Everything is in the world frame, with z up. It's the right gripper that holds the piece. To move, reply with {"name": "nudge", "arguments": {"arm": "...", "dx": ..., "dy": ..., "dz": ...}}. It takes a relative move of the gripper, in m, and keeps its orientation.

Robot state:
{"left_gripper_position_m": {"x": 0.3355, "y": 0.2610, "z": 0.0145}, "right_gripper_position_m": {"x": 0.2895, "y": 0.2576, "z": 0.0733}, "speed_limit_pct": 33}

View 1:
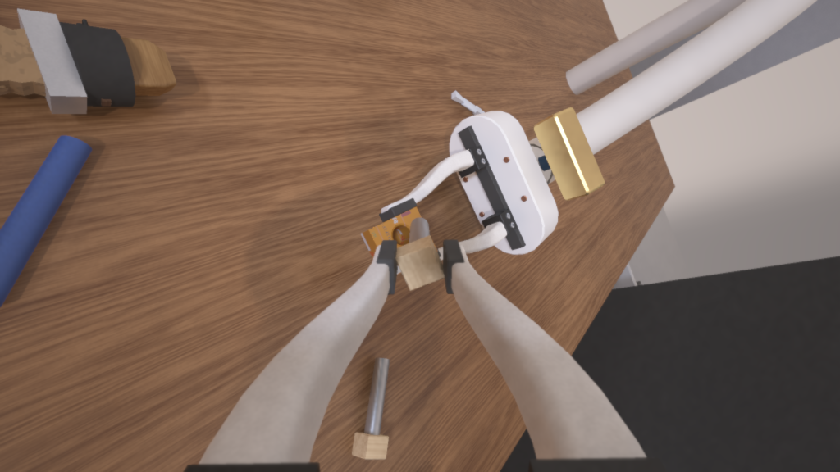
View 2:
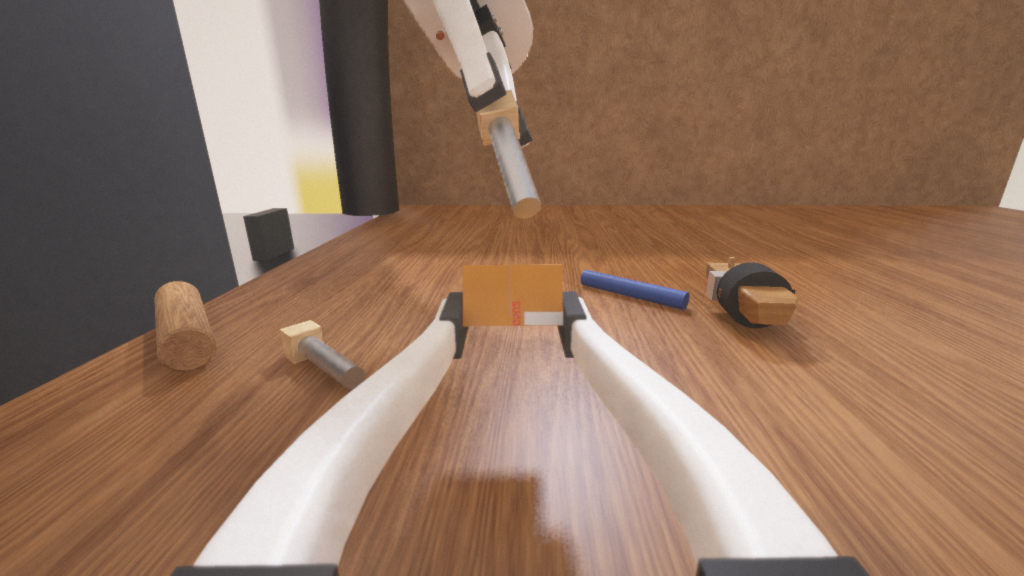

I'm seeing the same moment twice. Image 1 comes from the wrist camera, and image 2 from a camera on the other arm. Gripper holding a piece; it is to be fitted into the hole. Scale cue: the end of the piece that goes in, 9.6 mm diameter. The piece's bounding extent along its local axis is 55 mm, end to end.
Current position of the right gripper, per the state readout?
{"x": 0.2895, "y": 0.2576, "z": 0.0733}
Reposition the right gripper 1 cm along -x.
{"name": "nudge", "arguments": {"arm": "right", "dx": -0.0100, "dy": 0.0000, "dz": 0.0000}}
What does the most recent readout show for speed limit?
33%
